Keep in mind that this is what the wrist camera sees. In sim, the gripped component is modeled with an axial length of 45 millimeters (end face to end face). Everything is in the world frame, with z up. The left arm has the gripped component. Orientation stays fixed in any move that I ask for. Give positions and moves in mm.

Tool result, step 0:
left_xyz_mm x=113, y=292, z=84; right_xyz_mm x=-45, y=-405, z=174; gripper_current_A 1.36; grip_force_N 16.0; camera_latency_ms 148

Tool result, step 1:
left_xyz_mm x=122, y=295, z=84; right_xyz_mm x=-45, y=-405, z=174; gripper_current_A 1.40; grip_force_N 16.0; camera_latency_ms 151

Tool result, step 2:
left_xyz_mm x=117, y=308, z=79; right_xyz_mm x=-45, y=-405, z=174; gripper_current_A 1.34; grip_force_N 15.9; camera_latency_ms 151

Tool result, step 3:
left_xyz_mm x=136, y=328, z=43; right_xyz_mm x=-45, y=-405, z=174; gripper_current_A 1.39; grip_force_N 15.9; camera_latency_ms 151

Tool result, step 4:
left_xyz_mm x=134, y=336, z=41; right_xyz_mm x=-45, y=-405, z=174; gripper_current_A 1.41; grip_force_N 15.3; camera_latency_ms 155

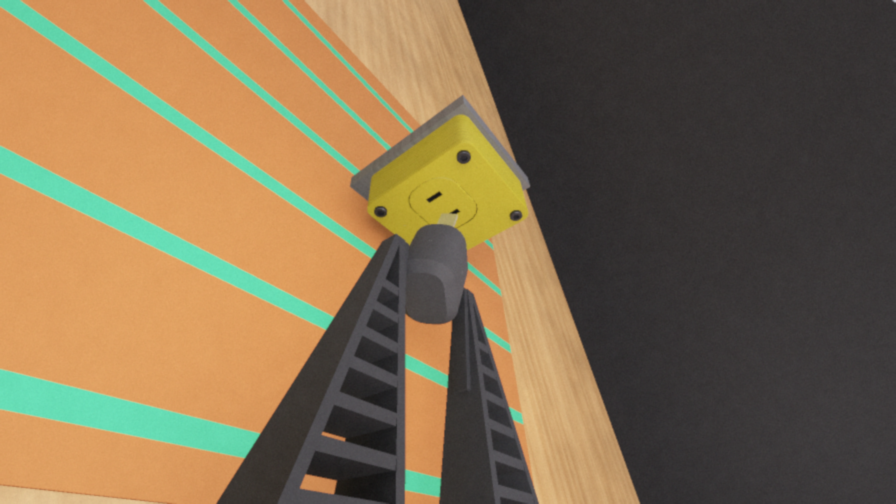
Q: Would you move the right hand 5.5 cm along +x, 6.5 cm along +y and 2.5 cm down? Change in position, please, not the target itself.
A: x=55, y=65, z=-25
